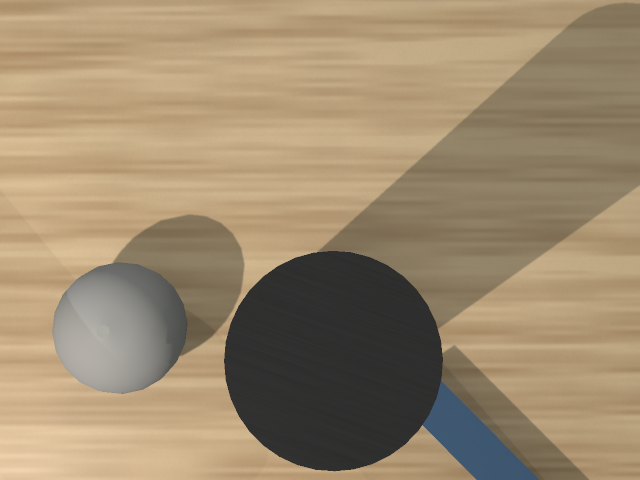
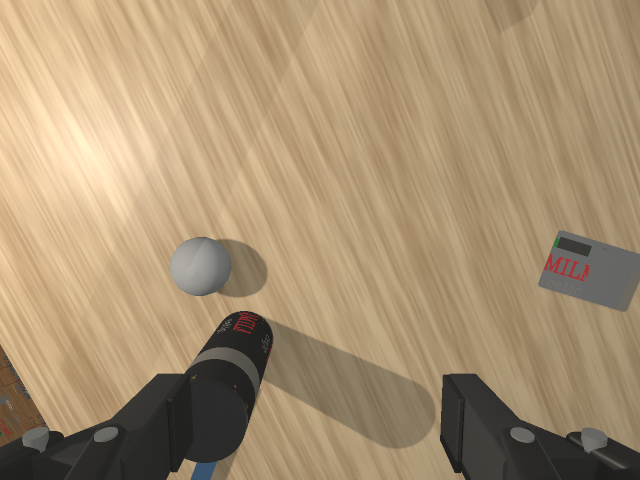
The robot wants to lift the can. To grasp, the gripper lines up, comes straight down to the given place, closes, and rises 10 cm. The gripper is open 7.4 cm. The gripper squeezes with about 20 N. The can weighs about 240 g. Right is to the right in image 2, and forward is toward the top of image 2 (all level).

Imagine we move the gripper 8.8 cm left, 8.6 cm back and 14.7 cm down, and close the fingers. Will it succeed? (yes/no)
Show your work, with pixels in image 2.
Open fingertips: (139, 404) and (246, 404)
Their height above the table: 10.1 cm
Way in: a finger hits the can at (236, 418).
Answer: no

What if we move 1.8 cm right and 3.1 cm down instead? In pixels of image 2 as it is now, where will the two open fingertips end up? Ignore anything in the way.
(268, 361) and (466, 361)

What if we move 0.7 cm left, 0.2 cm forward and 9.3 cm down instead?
(234, 305) and (375, 305)
